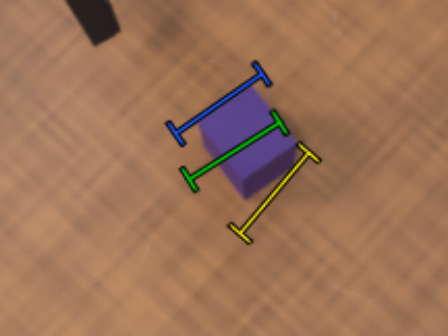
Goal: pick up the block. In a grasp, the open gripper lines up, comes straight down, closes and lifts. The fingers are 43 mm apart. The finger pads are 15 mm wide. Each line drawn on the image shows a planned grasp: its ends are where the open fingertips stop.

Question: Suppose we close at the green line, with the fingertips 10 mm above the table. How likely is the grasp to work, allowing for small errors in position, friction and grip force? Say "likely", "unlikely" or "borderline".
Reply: likely
